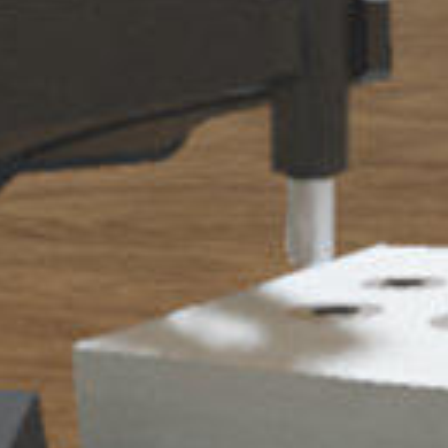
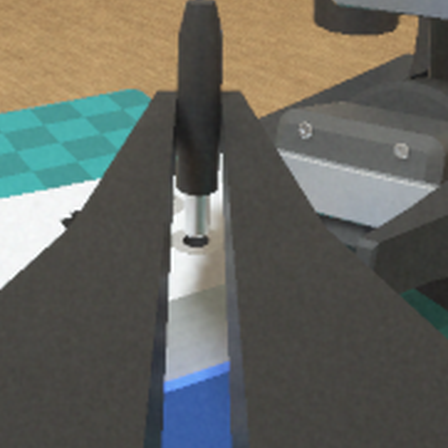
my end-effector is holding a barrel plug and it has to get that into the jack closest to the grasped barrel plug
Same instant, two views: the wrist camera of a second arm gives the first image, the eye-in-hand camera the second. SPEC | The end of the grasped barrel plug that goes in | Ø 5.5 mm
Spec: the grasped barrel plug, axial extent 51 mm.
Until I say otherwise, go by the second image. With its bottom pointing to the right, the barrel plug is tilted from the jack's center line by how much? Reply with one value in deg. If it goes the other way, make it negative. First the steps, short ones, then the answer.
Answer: Bottom at (196,233)
50 mm back along its center line: (201,5)
If it were straight, that would be at (198,11)
The difference has a component of 3.2 px to the right
At about 5.15 px/mm, that's 3.2 / 5.15 = 0.6 mm
Its tail end leans asin(0.6 / 50) = 1° that way, so its bottom points to the left
Answer: -1
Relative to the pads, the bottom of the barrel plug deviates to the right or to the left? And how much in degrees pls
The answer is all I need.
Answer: 1° left
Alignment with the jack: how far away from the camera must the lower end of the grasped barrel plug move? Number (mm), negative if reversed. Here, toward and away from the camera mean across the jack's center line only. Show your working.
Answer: The second image: bottom at (196,233), jack at (196,240)
The first image: bottom at (310,263), jack at (335,311)
Let g be the gap along the axis, d the offset away from the second image's camera, and s the offset to the right in the second image
s ≈ 0.1 mm
In the second image it looks 1.6 mm out along the axis: 0.84 g + 0.55 d = 1.6
In the first image it looks 5.7 mm out along the axis: 0.98 g - 0.17 d - 0.11 s = 5.7
Solving: g = 5.0 mm, d = -4.7 mm
Answer: +4.7
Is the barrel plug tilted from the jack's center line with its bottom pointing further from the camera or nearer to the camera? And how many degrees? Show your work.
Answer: If it were straight, the barrel plug would be seen about 57° from end-on
It's seen about 62° from end-on
Its tail end leans 62 - 57 = 5° further from the camera, so its bottom points nearer to the camera
Answer: 5° nearer
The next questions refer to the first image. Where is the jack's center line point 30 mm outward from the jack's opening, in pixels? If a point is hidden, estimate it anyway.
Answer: (325,46)
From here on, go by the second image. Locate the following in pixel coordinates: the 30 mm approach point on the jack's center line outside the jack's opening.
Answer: (196,119)
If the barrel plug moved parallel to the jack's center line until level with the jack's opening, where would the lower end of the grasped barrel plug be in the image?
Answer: (196,252)
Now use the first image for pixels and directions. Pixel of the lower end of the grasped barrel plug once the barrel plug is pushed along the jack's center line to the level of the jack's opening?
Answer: (312,305)
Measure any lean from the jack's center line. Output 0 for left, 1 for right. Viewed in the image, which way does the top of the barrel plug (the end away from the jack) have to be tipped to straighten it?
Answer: 0
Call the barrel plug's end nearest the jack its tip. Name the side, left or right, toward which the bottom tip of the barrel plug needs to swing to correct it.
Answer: right
